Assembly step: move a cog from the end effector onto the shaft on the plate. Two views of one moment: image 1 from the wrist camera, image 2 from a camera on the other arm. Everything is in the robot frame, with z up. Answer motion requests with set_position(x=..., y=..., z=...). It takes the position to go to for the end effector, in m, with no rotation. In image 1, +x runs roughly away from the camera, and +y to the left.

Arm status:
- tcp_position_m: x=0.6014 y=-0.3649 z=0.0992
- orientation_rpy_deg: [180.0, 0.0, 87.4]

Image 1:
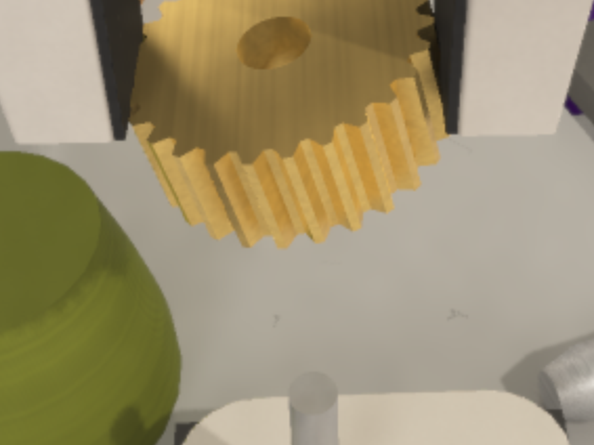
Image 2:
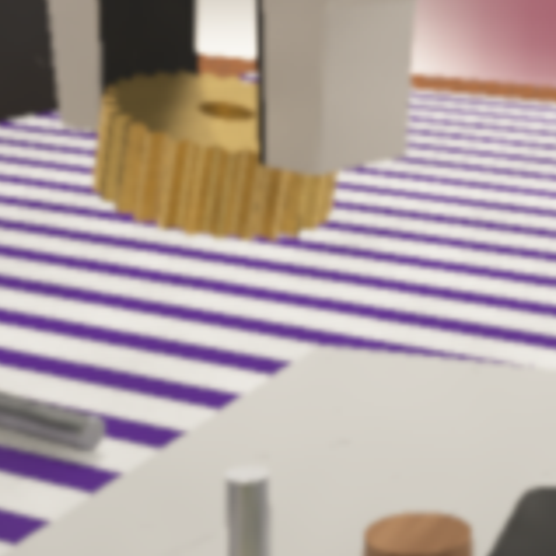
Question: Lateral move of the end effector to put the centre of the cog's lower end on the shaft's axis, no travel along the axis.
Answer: set_position(x=0.5970, y=-0.3648, z=0.0992)

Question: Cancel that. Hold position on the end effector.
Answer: set_position(x=0.6014, y=-0.3649, z=0.0992)
